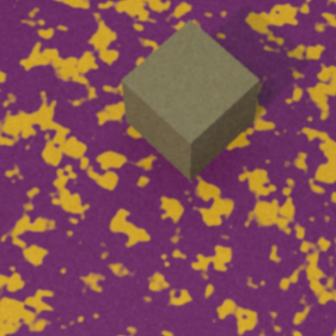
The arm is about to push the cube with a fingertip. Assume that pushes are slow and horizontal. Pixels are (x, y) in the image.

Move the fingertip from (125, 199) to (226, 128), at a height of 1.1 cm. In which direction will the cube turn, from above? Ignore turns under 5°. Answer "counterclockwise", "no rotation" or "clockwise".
counterclockwise
